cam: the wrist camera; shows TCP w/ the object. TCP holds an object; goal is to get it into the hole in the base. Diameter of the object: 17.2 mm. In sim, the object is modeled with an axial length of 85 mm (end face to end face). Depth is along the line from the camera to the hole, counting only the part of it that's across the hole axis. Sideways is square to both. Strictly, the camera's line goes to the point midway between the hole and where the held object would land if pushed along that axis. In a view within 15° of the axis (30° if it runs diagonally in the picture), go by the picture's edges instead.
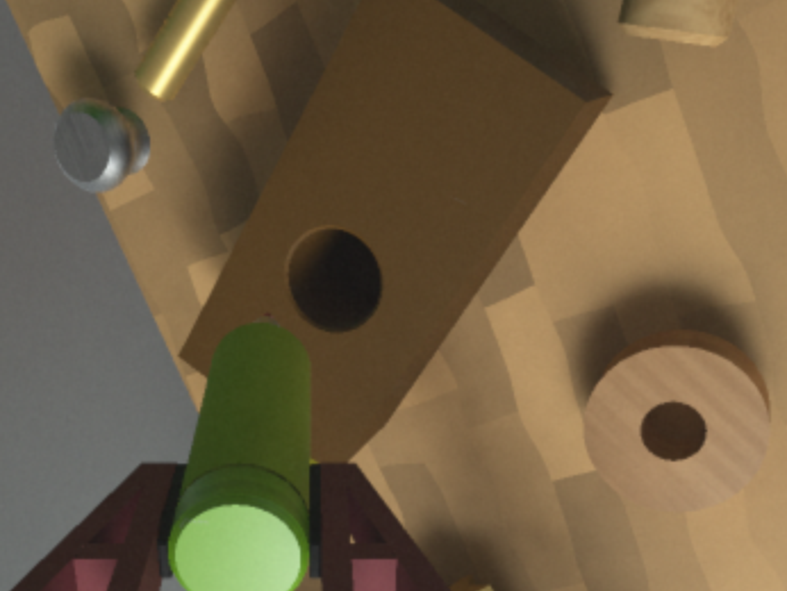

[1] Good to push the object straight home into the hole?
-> Not yet. Tilt the object's tail end 16.3° toward the top of the picture and 17.7° further from the camera, pivoting on its leading end. Then slide it straight in.
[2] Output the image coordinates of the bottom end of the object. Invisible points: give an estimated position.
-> (267, 316)
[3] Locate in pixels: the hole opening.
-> (332, 280)
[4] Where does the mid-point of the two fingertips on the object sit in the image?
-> (249, 479)
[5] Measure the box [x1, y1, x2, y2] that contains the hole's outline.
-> [287, 229, 379, 329]
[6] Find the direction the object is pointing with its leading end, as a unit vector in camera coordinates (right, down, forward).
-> [0.00, -0.48, 0.88]
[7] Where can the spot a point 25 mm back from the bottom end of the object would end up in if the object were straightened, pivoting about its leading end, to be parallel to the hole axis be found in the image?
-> (205, 349)
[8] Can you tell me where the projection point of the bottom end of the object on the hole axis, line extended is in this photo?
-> (270, 312)
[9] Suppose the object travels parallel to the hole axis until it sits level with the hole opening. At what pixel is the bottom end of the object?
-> (329, 284)
